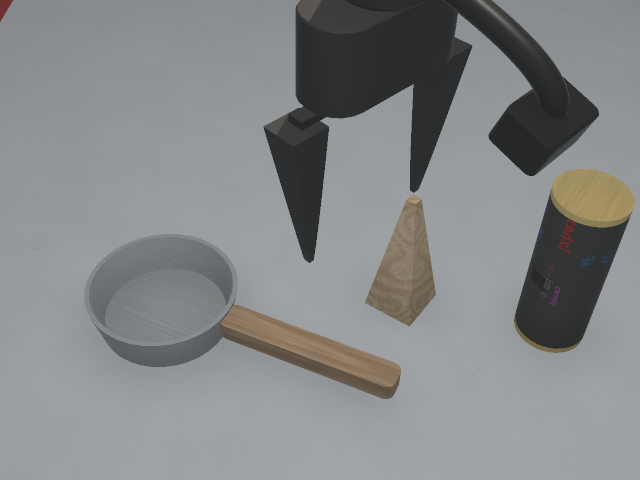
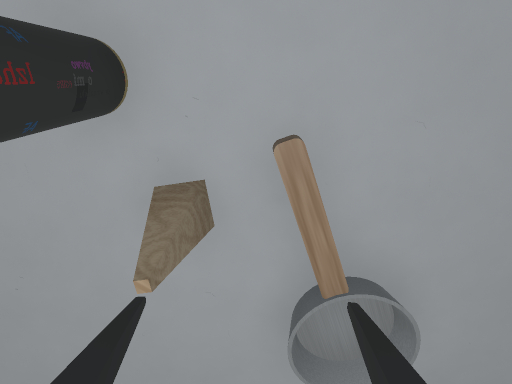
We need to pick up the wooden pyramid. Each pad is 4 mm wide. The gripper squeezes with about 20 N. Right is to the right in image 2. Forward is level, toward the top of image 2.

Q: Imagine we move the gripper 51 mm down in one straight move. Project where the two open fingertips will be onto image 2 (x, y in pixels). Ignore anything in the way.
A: (172, 245) and (325, 249)

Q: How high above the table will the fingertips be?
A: 65 mm

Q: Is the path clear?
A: No
